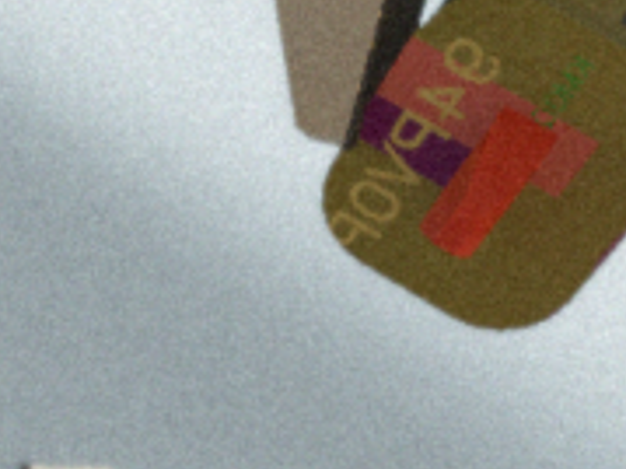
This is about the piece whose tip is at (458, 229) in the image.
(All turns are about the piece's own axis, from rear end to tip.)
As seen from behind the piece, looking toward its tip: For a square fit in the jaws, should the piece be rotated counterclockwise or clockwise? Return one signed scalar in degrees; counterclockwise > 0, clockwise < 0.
-20
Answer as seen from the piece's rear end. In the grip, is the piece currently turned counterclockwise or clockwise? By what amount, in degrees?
20° counterclockwise
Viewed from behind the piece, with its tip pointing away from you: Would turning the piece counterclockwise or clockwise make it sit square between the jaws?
clockwise
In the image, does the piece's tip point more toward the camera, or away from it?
toward
